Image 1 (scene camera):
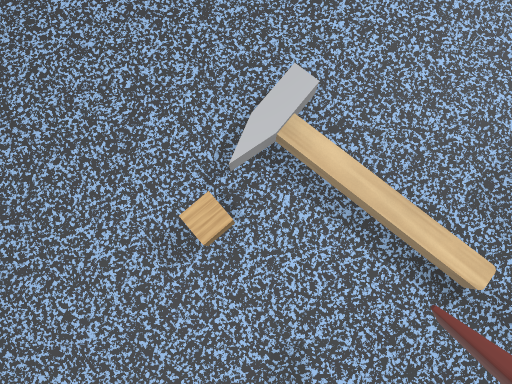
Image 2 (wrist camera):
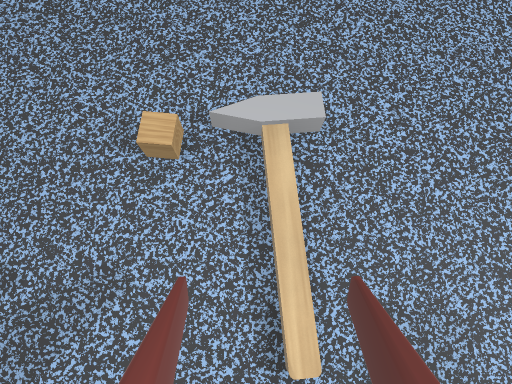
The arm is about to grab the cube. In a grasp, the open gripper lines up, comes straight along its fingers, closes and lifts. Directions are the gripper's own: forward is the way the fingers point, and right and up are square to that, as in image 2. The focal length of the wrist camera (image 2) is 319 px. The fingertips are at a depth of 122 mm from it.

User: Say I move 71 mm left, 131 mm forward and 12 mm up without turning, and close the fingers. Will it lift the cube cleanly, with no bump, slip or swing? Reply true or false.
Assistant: true

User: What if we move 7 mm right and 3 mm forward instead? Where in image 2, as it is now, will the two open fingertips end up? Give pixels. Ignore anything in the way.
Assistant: (206, 283) and (363, 283)

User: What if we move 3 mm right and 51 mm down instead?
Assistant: (204, 372) and (339, 371)

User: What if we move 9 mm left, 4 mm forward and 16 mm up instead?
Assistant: (160, 248) and (327, 248)

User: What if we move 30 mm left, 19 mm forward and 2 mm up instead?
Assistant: (124, 252) and (268, 252)

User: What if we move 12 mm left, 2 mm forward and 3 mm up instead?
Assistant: (155, 278) and (317, 278)

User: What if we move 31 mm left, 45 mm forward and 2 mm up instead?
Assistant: (139, 219) and (263, 219)

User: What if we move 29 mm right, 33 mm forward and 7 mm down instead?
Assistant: (260, 249) and (387, 249)

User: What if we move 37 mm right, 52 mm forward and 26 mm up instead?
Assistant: (276, 170) and (401, 171)
